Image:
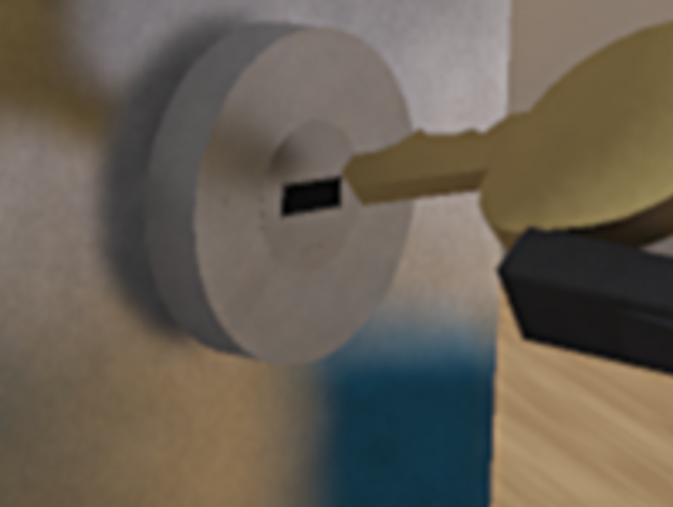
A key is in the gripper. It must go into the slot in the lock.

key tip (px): (353, 171)
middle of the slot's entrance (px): (311, 196)
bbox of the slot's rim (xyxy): [280, 175, 342, 217]
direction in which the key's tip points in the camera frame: [-0.74, 0.14, 0.66]
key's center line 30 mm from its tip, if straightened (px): (644, 215)
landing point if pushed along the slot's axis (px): (323, 167)
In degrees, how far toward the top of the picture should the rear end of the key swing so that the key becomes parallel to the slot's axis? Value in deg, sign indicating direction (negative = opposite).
-11
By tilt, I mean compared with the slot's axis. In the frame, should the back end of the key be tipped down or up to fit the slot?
down
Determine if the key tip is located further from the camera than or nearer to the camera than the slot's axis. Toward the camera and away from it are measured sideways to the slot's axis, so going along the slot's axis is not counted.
further
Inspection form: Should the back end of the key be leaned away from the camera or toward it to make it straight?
The back end should be leaned 8° away from the camera.
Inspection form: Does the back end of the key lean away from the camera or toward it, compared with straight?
The back end leans 8° toward the camera.
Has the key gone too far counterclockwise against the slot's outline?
Yes
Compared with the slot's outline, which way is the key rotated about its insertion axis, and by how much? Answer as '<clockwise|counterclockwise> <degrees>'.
counterclockwise 36
